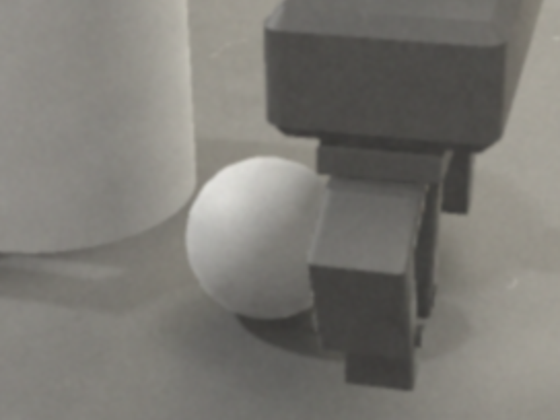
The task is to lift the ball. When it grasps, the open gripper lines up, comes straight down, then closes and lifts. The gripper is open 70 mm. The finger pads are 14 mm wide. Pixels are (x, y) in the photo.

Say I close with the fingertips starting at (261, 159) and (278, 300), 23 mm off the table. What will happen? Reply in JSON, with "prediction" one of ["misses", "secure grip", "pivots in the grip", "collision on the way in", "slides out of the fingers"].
{"prediction": "secure grip"}
